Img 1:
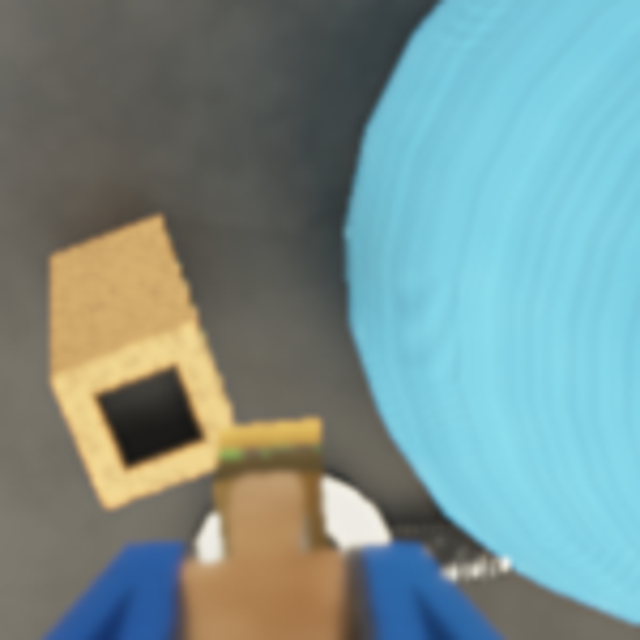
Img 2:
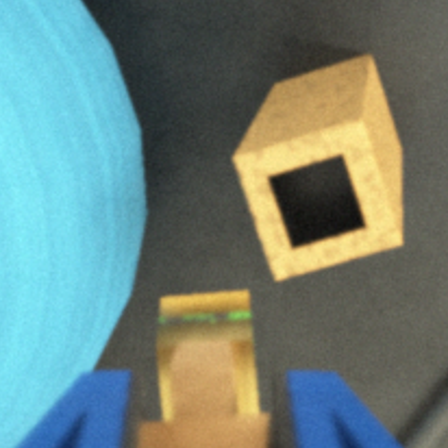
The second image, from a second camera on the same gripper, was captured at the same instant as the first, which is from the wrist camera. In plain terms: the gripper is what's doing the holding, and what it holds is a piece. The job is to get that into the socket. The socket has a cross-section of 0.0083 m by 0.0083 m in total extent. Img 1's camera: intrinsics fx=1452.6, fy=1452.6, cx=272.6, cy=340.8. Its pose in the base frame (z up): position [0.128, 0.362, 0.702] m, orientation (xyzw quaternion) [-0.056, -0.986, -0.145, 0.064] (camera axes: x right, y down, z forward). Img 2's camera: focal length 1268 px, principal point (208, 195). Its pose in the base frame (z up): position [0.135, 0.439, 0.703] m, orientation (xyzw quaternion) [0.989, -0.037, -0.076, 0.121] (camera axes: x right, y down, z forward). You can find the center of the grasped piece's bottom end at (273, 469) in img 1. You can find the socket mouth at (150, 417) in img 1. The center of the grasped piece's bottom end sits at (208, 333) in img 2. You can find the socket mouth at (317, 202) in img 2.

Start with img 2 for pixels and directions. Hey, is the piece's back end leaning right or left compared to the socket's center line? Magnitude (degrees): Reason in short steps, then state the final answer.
Tip at (208, 333)
20 mm back along its center line: (208, 440)
If it were straight, that would be at (167, 433)
The difference has a component of 41.0 px right
At about 14.48 px/mm, that's 41.0 / 14.48 = 2.8 mm
Its back end leans asin(2.8 / 20) = 8° that way, so its tip points left
Final answer: Right, 8 deg
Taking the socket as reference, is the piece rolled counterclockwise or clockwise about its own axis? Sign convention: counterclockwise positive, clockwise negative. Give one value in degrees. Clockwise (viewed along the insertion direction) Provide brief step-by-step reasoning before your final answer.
Across its tip, its midline runs from (165, 336) to (251, 329)
Matched to the socket, that would run from (168, 346) to (249, 319)
So it's rolled about 14° clockwise
Final answer: -14
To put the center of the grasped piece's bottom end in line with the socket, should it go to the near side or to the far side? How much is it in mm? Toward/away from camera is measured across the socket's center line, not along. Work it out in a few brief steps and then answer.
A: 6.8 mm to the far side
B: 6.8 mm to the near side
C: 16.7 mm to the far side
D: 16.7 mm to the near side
Img 2: tip at (208, 333), socket at (317, 202)
Img 1: tip at (273, 469), socket at (150, 417)
Let g be the gap along the axis, d the offset away from img 2's camera, and s the offset to the right in img 2
s ≈ -5.7 mm
In img 2 it looks 12.9 mm out along the axis: 0.26 g + 0.96 d + 0.08 s = 12.9
In img 1 it looks 5.4 mm out along the axis: 0.34 g - 0.85 d - 0.41 s = 5.4
Solving: g = 26.1 mm, d = 6.8 mm
Final answer: B
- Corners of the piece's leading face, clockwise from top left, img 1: (219, 426), (318, 418), (326, 511), (228, 519)
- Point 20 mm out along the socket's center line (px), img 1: (166, 502)
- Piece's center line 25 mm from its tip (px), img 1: (273, 624)
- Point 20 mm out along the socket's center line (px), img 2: (303, 259)
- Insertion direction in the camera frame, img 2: [0.14, -0.24, 0.96]
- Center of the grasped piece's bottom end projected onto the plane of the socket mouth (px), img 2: (244, 244)
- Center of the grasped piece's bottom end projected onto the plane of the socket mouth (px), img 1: (231, 363)
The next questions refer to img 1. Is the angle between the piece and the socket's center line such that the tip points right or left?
Right
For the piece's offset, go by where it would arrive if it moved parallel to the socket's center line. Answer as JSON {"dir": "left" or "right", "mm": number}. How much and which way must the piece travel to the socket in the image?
{"dir": "left", "mm": 8.4}
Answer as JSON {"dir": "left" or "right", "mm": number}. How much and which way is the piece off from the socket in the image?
{"dir": "right", "mm": 8.4}
